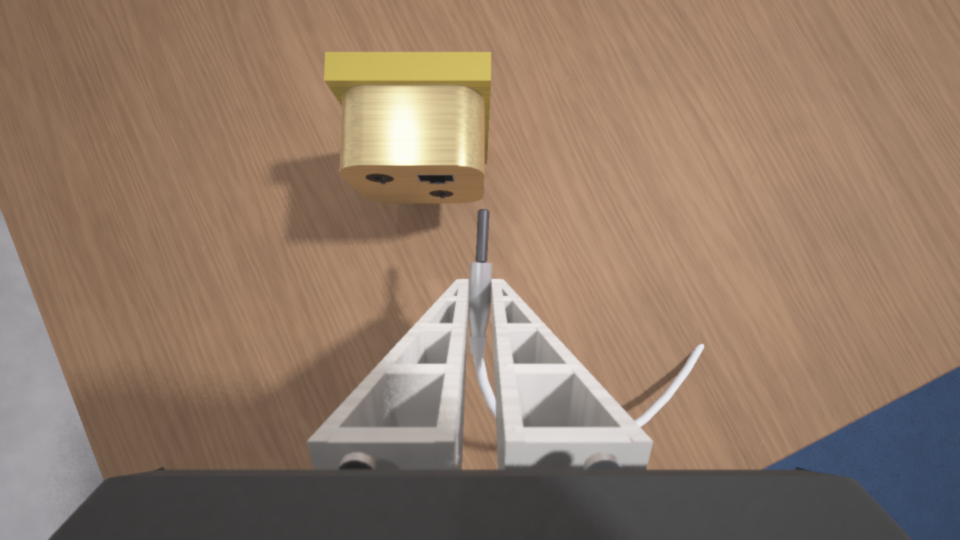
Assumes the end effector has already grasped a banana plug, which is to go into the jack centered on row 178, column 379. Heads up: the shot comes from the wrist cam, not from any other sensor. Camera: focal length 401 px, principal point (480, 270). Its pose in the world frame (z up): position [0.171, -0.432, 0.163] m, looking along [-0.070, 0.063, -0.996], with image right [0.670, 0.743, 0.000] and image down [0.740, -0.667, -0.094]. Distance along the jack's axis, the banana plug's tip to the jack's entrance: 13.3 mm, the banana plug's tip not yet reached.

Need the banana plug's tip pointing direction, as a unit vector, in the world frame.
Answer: [-0.70, 0.70, 0.13]
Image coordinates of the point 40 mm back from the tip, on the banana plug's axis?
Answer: (478, 326)
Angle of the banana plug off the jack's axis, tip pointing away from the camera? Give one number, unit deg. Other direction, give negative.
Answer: -8
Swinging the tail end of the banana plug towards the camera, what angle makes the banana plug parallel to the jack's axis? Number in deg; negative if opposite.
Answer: 8
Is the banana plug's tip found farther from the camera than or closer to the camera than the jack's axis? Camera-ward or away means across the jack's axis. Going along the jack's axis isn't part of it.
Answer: closer
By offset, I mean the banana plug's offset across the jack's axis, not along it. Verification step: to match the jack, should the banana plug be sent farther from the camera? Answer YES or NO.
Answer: YES
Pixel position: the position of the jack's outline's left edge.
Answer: (373, 178)
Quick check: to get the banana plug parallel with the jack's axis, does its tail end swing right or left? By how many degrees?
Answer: right, 2°
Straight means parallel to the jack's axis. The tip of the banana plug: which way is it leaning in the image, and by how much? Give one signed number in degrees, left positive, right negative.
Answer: -2°
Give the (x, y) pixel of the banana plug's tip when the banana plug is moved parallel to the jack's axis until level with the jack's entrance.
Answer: (483, 171)
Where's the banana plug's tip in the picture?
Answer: (483, 209)
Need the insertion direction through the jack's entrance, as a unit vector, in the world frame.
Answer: [-0.74, 0.67, 0.00]
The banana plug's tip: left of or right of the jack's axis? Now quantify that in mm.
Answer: right, 36.0 mm
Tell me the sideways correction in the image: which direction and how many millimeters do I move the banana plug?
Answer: Left, 36.0 mm
